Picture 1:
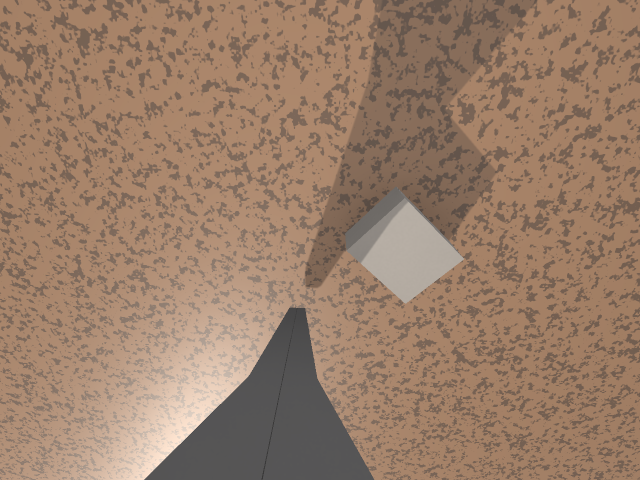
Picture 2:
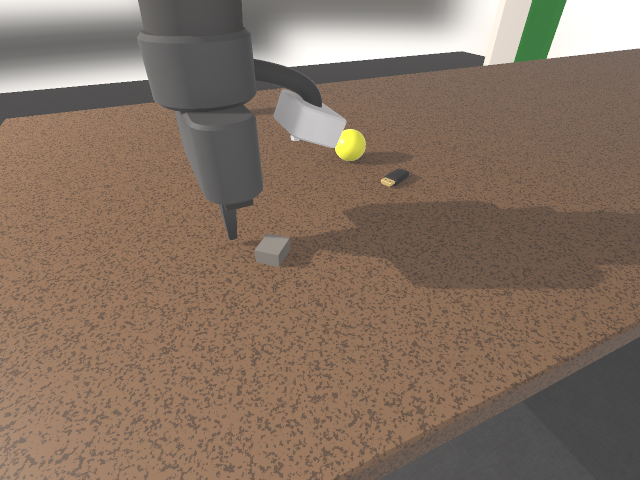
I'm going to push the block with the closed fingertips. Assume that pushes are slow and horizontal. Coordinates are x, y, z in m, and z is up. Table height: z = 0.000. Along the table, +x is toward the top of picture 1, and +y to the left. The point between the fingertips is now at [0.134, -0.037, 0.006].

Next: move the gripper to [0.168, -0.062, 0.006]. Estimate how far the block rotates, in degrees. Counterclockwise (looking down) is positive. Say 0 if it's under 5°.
-43

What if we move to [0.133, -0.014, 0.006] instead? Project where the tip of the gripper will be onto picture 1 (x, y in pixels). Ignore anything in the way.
[231, 315]
